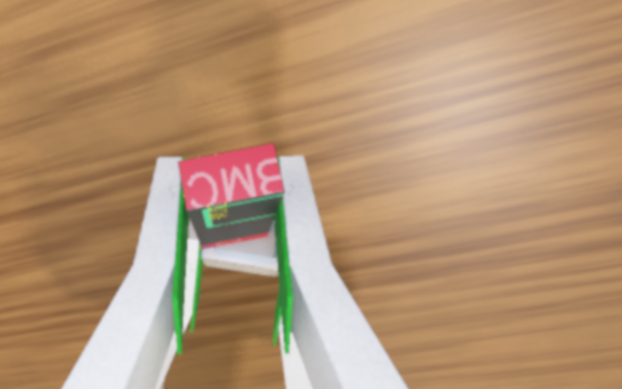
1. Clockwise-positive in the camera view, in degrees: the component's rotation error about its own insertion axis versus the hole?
-19°
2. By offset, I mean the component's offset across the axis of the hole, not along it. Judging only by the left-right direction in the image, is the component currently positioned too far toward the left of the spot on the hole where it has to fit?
Yes
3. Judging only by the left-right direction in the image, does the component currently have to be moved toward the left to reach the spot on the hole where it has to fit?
No
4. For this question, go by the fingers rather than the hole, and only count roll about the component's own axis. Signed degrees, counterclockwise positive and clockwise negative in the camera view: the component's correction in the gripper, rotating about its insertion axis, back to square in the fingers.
-11°
